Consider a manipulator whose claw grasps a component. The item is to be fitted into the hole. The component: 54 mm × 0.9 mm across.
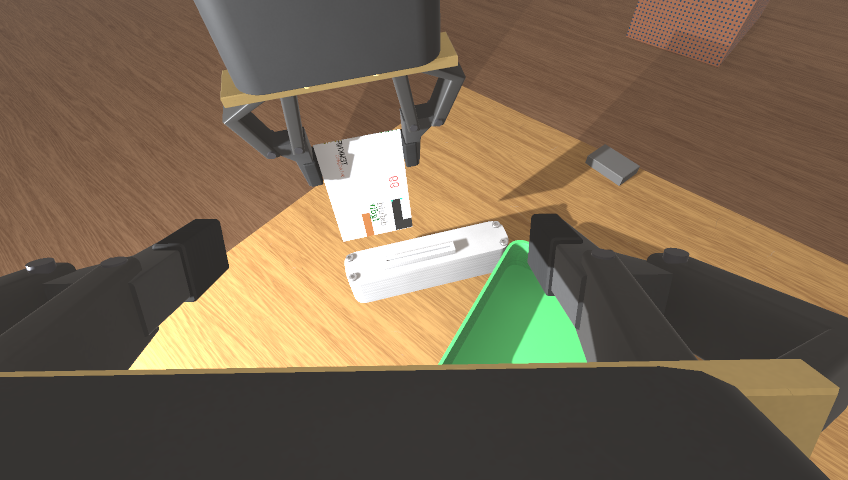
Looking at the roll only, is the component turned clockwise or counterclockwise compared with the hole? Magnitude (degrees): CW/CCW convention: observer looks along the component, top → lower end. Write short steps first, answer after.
Across its lower end, its midline runs from x=345, y=241 to x=410, y=226
Matched to the hole, that would run from x=345, y=241 to x=410, y=226
So it's rolled about 0°
Answer: 0 degrees

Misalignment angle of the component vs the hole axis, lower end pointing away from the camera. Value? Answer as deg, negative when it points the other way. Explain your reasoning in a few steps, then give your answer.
If it were straight, the component would be seen about 38° from end-on
It's seen about 45° from end-on
Its top leans 45 - 38 = 7° farther from the camera, so its lower end points closer to the camera
Answer: -7

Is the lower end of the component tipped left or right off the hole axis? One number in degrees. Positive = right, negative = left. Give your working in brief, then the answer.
Lower end at x=378, y=233
50 mm back along its center line: x=367, y=182
If it were straight, that would be at x=367, y=189
The difference has a component of 0.0 px right
At about 1.49 px/mm, that's 0.0 / 1.49 = 0.0 mm
Its top leans asin(0.0 / 50) = 0° that way
Answer: 0
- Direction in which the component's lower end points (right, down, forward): [0.07, 0.68, 0.73]
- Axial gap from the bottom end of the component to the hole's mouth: 32.0 mm
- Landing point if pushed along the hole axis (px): x=383, y=256
